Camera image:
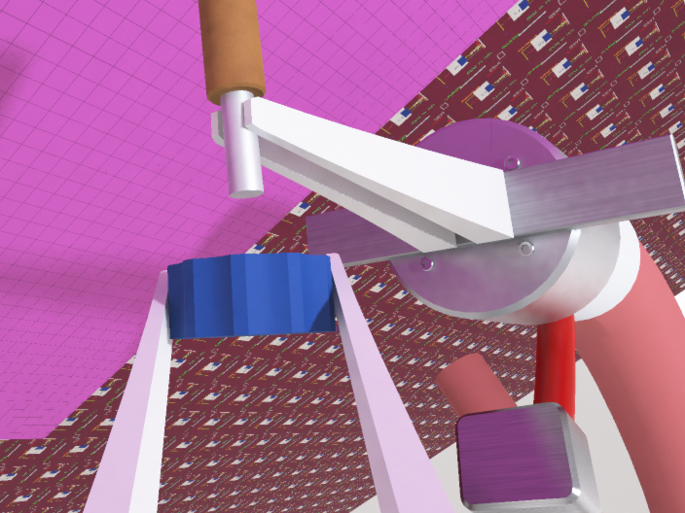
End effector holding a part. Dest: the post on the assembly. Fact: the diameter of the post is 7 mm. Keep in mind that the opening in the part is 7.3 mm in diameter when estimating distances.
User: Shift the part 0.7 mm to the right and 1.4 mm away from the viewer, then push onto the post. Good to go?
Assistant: No. Swing the part's rear end 2.8° to the right, pivoting on its leading end. Then make that move, and slide it straight on.
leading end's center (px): (250, 263)
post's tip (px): (246, 194)
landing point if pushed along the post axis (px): (243, 193)
